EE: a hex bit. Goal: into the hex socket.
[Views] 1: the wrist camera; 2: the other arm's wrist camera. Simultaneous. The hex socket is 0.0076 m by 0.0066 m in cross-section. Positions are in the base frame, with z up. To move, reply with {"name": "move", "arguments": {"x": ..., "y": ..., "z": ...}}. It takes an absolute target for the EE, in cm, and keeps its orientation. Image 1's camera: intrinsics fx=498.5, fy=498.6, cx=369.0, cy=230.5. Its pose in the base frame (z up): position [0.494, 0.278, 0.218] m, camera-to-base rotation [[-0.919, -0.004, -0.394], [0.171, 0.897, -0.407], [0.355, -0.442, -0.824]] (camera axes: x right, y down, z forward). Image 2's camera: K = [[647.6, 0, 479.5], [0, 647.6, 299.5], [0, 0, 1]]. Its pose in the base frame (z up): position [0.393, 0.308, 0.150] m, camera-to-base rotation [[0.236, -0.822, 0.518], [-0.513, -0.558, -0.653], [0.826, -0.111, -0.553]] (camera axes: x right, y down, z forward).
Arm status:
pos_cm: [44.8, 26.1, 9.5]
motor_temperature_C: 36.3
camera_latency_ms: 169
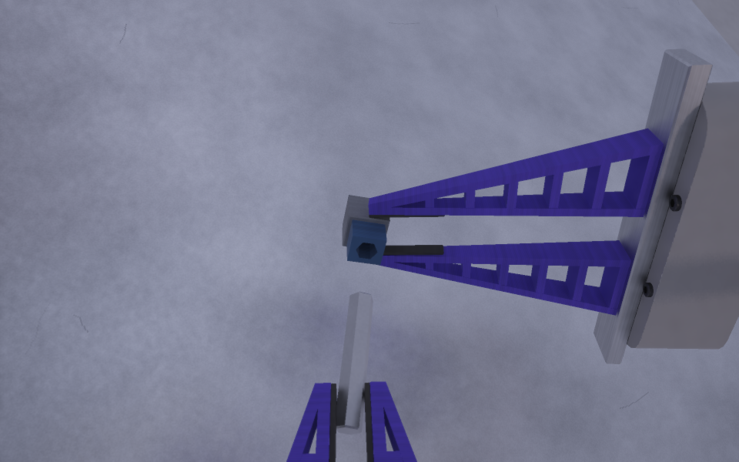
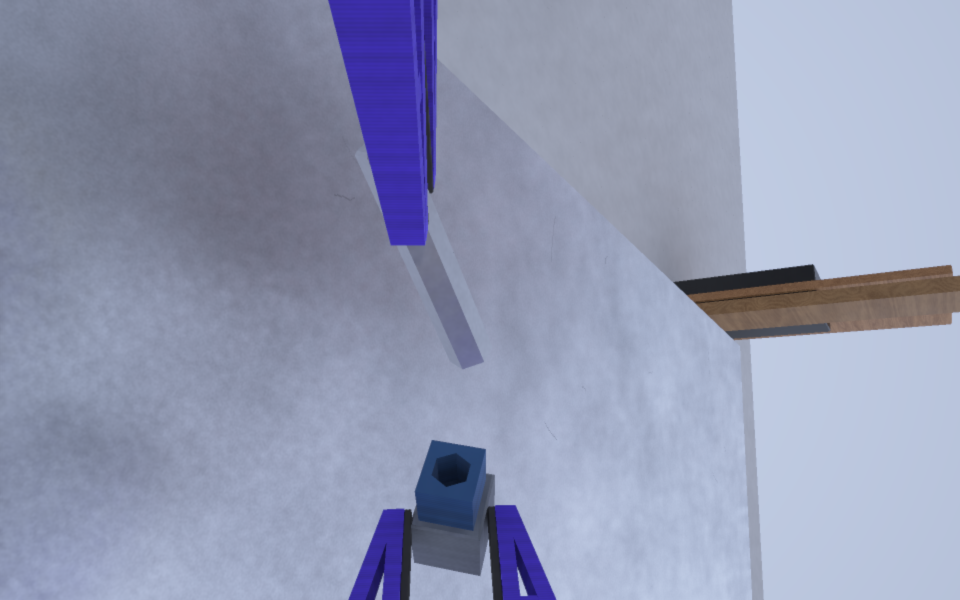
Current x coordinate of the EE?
44.8 cm
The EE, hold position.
{"name": "move", "arguments": {"x": 44.8, "y": 26.1, "z": 9.5}}
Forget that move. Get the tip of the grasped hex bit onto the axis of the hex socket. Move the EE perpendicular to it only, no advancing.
{"name": "move", "arguments": {"x": 44.5, "y": 26.3, "z": 9.2}}
